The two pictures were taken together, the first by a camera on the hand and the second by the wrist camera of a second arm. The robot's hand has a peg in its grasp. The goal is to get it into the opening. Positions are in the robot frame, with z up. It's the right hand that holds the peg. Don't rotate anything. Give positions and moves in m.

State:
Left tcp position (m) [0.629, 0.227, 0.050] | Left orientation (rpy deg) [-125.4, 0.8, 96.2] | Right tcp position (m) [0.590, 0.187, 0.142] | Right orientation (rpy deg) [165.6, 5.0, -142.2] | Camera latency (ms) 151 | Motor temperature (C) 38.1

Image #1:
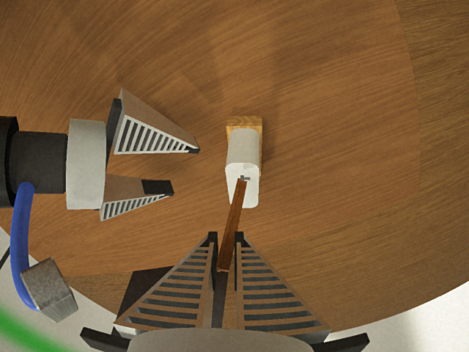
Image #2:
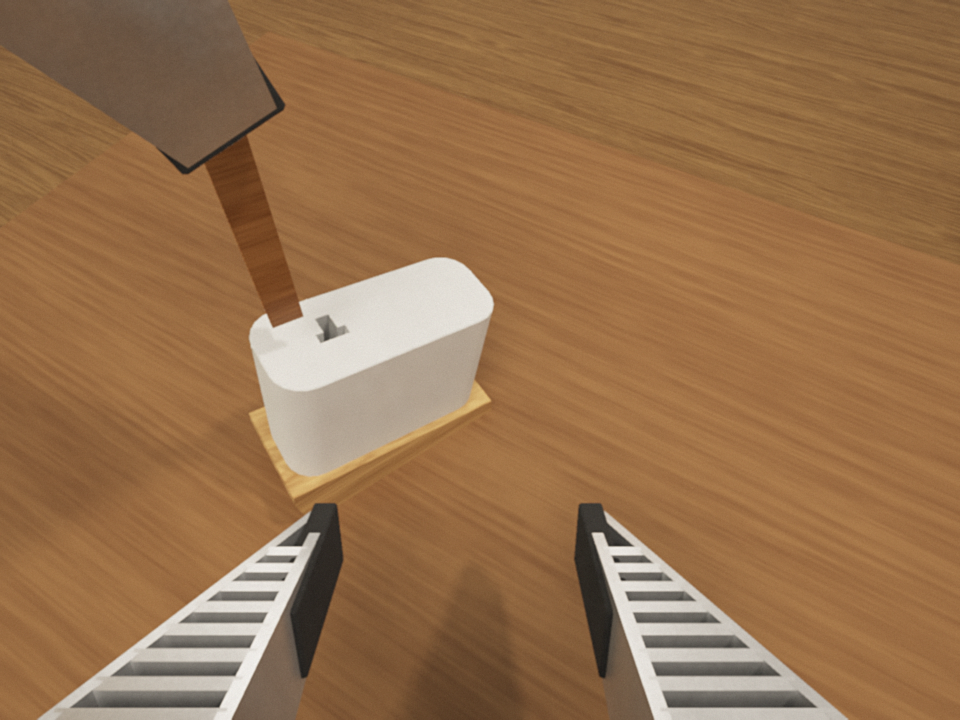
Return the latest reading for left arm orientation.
[-125.4, 0.8, 96.2]

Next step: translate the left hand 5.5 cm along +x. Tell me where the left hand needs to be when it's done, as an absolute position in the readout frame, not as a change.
[0.684, 0.227, 0.050]
